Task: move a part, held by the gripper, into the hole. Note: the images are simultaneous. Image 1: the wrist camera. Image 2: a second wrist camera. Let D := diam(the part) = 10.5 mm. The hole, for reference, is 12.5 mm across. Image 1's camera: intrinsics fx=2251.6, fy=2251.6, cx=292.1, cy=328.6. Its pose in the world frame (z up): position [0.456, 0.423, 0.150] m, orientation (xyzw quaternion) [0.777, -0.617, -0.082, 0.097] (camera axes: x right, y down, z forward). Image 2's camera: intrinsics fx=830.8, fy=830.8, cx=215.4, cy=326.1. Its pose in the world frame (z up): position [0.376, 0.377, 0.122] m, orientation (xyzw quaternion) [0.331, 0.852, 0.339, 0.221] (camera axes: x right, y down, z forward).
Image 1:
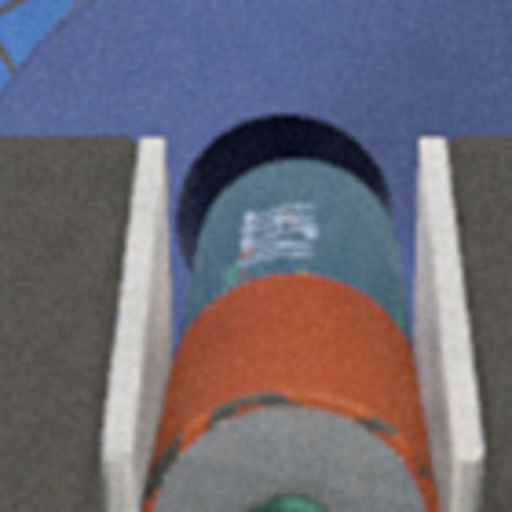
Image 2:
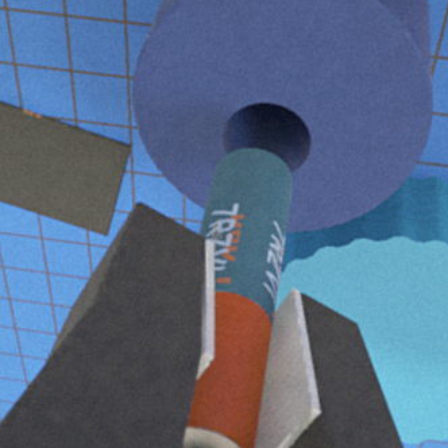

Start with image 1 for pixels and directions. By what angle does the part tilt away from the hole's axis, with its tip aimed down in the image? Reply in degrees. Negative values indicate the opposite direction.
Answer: 0
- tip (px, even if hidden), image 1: (297,257)
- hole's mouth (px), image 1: (284,221)
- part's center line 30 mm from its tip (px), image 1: (292,421)
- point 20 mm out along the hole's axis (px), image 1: (280,305)
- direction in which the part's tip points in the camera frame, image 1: [0.01, -0.25, 0.97]
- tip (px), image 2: (253,179)
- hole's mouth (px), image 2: (266,141)
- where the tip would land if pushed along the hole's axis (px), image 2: (261,139)
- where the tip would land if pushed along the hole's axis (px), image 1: (298,220)

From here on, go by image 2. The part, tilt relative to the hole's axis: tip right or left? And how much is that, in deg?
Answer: 0°
